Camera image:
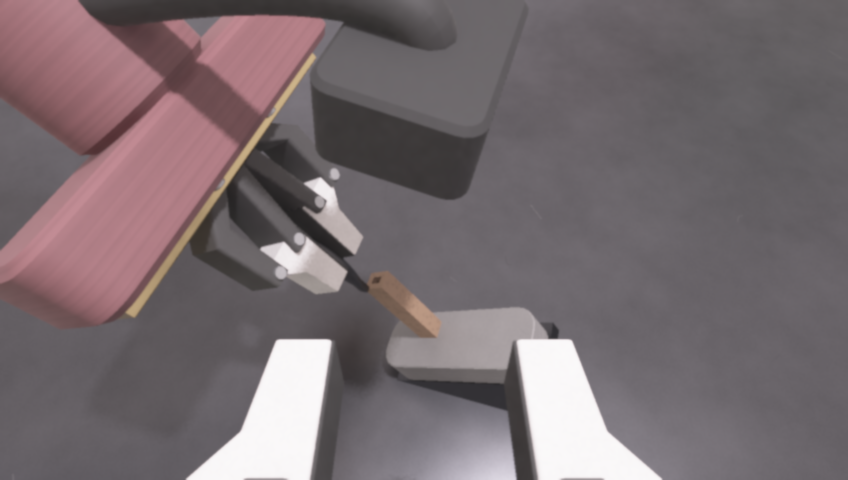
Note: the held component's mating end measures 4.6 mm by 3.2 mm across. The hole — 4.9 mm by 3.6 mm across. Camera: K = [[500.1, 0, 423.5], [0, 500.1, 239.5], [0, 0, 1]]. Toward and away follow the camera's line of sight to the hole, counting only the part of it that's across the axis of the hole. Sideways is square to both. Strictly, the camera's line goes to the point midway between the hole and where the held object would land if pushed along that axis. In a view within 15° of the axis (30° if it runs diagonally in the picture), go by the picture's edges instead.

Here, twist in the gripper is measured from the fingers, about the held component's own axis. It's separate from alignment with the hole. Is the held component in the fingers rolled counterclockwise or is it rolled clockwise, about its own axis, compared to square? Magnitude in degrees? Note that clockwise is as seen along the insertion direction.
Can't tell exactly from this view: probably between 18.0° clockwise and 22.0° counterclockwise. A closer look or another angle would help.
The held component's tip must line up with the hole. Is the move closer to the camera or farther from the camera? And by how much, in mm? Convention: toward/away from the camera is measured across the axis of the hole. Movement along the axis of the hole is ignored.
0.4 mm closer
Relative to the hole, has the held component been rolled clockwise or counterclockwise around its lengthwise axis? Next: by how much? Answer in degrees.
Unclear from this view: somewhere between 26.0° clockwise and 13.0° counterclockwise. A closer look or another angle would help.
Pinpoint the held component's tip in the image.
[366, 290]
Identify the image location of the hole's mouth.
[376, 280]
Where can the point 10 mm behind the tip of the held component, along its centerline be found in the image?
[352, 277]
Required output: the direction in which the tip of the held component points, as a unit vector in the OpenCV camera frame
[0.55, 0.60, 0.59]
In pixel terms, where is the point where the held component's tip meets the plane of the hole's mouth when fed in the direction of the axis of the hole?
[366, 290]
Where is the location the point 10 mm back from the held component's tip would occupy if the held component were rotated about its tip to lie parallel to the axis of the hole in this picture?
[352, 277]
